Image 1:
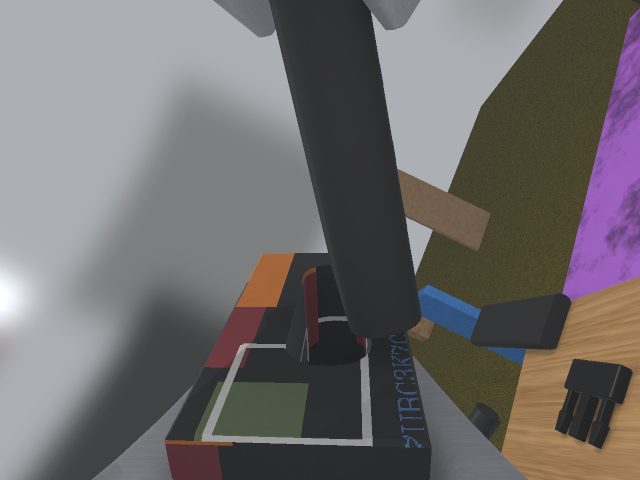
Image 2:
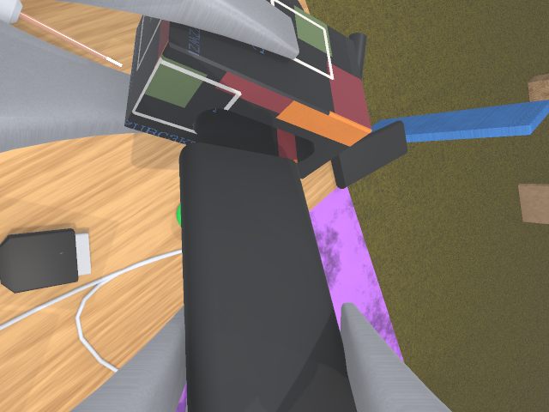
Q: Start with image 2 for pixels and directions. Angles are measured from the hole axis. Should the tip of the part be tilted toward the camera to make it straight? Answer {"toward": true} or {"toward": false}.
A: {"toward": true}
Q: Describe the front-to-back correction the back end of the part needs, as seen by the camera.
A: Leaning away from the camera
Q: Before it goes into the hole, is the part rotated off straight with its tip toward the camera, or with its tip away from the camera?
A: It's rotated with its tip away from the camera.
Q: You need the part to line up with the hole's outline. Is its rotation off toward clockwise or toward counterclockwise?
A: It's off toward counterclockwise.
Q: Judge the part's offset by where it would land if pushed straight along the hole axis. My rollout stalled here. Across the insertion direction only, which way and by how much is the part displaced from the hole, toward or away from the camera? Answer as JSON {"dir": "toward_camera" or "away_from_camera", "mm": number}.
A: {"dir": "away_from_camera", "mm": 6}
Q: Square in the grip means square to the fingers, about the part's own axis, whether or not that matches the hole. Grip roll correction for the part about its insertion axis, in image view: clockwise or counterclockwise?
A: counterclockwise
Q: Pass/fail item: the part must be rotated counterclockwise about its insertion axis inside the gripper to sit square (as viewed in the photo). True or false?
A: True
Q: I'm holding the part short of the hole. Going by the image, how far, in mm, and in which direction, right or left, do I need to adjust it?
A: 6 mm, right
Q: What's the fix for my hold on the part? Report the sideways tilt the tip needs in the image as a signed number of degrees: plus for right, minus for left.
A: 6°
